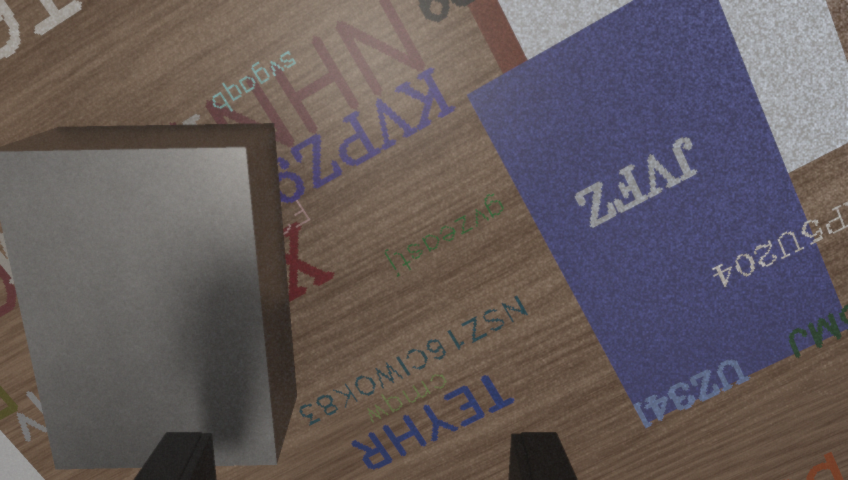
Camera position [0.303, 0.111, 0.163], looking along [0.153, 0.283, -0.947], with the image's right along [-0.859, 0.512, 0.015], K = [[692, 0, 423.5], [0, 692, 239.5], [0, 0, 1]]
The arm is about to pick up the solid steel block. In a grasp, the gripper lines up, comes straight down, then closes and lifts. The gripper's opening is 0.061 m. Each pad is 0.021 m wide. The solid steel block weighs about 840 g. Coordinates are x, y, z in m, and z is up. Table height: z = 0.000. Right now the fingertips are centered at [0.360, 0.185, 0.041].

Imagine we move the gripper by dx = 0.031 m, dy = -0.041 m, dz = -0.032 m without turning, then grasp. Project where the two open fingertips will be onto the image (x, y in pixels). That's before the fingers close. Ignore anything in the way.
[48, 325] and [300, 325]

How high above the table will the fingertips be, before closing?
0.009 m

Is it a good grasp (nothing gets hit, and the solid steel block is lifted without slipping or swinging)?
Yes.
